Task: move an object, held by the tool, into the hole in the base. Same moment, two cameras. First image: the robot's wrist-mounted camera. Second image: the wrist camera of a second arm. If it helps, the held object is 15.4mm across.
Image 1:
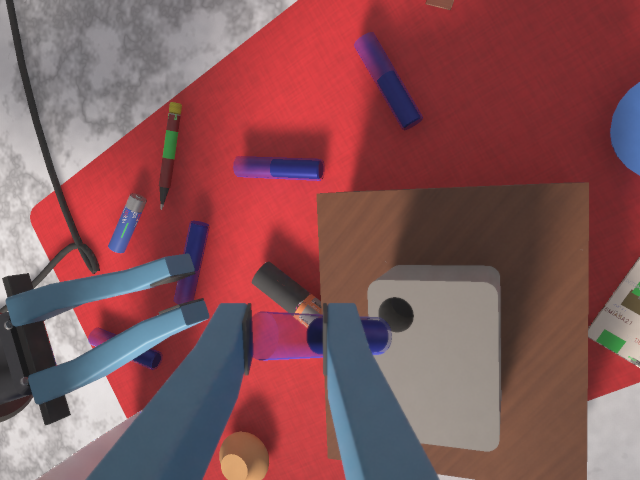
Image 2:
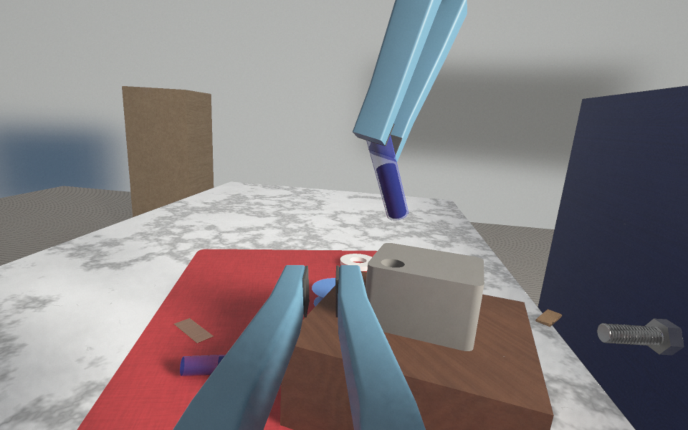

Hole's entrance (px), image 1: (395, 314)
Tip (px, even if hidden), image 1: (377, 335)
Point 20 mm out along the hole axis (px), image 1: (386, 325)
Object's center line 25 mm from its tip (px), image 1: (340, 335)
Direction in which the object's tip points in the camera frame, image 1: [0.64, 0.14, 0.75]
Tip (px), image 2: (397, 215)
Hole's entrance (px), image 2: (392, 263)
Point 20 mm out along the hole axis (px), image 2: (395, 237)
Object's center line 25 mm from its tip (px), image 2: (390, 183)
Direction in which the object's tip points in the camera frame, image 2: [0.28, 0.83, 0.48]
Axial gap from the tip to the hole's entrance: 36.1 mm
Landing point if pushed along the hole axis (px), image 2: (393, 263)
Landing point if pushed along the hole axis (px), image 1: (395, 315)

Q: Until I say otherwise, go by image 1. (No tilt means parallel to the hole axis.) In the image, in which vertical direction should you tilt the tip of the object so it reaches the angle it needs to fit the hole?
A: Up

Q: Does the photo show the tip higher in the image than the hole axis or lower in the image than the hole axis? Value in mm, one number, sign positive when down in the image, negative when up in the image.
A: 0.2

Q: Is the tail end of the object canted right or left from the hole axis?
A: Left

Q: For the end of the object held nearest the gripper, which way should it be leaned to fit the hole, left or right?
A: right

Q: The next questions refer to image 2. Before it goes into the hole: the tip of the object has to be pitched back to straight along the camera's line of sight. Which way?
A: Toward the lens

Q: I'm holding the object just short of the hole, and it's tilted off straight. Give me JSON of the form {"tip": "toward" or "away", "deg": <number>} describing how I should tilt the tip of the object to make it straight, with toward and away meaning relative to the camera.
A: {"tip": "toward", "deg": 18.1}
